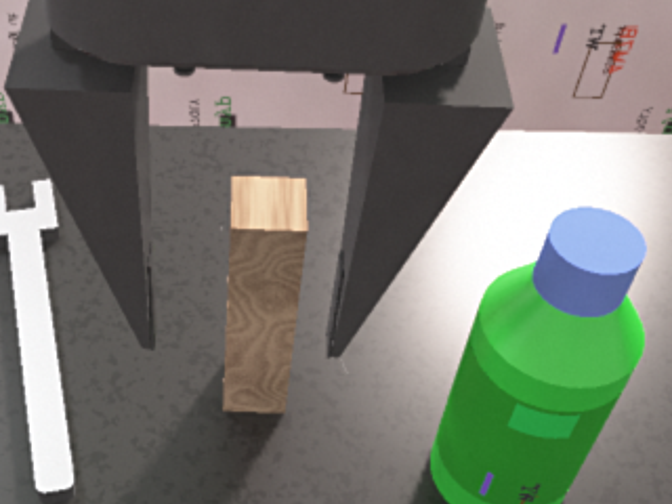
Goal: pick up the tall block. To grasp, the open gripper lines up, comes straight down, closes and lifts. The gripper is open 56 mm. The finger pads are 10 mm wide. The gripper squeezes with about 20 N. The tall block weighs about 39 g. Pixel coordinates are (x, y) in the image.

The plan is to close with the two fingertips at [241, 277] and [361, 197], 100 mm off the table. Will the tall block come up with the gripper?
No
